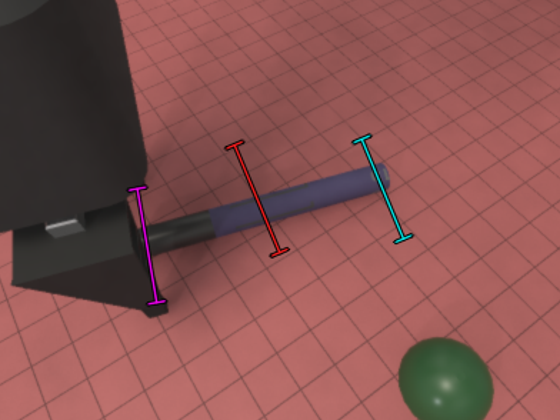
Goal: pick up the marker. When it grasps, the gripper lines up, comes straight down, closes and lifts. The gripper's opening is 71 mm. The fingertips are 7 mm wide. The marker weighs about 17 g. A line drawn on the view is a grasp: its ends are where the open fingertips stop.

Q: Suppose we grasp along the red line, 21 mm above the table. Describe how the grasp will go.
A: The fingers miss it, and close on air.
